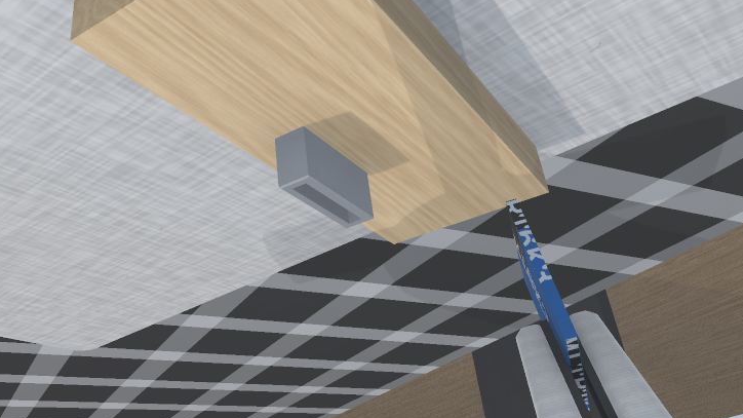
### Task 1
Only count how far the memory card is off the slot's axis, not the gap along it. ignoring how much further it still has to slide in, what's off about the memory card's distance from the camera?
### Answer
it's too close
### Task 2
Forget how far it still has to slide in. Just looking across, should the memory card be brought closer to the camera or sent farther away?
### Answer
farther away
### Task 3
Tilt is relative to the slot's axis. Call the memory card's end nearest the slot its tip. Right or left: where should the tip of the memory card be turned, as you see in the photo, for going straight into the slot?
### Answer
right
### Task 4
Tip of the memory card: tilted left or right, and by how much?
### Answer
Left by 4°
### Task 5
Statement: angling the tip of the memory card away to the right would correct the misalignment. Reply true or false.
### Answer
true
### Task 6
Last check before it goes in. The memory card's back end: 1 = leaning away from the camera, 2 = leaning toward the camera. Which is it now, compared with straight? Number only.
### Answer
2
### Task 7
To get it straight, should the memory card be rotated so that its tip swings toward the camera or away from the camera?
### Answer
Toward the camera
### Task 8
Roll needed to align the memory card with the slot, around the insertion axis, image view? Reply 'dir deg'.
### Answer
ccw 17
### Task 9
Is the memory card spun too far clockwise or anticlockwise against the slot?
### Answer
clockwise
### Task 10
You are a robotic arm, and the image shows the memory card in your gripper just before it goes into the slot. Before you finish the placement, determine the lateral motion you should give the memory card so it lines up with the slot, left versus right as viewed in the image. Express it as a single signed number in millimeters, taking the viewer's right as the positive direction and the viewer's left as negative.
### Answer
-39.8 mm
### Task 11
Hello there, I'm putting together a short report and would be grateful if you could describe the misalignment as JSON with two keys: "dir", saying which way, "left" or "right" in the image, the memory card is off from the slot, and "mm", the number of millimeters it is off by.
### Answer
{"dir": "right", "mm": 39.8}
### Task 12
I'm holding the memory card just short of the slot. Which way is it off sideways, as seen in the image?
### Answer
Right.
